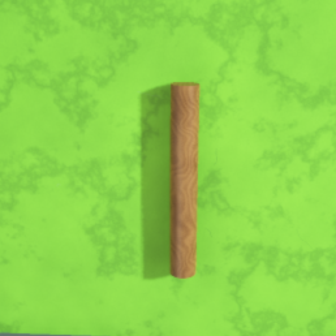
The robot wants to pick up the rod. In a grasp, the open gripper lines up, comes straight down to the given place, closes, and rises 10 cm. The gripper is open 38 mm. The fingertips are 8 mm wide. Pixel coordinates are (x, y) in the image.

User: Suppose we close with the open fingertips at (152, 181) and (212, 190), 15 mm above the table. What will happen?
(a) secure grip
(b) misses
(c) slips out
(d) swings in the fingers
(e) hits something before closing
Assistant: c
